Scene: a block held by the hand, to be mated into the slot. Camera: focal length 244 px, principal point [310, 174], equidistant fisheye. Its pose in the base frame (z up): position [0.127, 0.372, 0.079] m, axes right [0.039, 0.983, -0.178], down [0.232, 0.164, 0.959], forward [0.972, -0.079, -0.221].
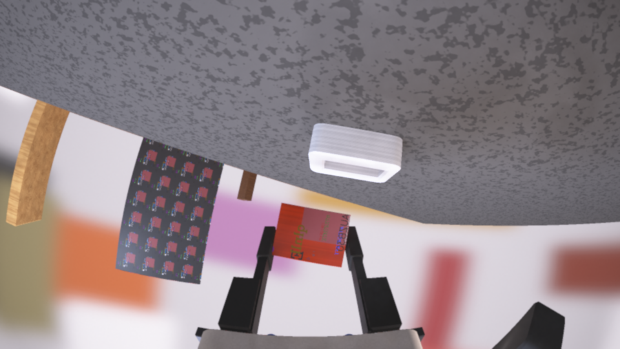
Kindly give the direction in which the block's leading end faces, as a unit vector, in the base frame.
[0.00, 0.00, -1.00]
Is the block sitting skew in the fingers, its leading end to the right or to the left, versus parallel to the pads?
right
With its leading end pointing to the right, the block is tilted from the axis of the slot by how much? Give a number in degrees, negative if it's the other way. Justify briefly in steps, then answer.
Leading end at [315, 210]
30 mm back along its center line: [308, 249]
If it were straight, that would be at [308, 249]
The difference has a component of 0.0 px to the right
At about 1.33 px/mm, that's 0.0 / 1.33 = 0.0 mm
Its back end leans asin(0.0 / 30) = 0° that way
Final answer: 0
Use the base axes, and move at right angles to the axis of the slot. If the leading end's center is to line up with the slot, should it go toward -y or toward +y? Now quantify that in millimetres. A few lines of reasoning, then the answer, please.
Move to the right ≈ 24.7 mm, along [-0.04, 1.00, 0.00]
Move further from the camera ≈ 16.3 mm, along [1.00, 0.04, 0.00]
y: 24.7 × 1.0 + 16.3 × 0.04 = 25.4 mm
Final answer: +y, 25.4 mm
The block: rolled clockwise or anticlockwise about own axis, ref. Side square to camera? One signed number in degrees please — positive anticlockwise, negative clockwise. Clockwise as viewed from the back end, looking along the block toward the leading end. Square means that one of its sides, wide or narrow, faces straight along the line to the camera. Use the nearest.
0
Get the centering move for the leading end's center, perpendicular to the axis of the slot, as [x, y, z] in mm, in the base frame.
[15.4, 25.2, 0.0]
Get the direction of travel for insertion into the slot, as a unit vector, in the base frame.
[0.00, 0.00, -1.00]
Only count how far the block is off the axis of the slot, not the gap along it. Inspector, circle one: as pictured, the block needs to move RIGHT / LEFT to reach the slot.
Right
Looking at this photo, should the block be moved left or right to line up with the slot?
It should be moved right.
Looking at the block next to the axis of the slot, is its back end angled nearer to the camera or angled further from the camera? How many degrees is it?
0°
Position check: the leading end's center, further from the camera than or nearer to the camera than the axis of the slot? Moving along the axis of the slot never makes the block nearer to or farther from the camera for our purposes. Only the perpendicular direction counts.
nearer
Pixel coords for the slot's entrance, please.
[353, 170]
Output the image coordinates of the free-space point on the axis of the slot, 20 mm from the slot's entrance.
[349, 193]
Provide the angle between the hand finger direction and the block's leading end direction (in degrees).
56°
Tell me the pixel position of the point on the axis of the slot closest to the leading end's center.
[346, 217]
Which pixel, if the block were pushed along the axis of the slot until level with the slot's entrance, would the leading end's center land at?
[324, 160]
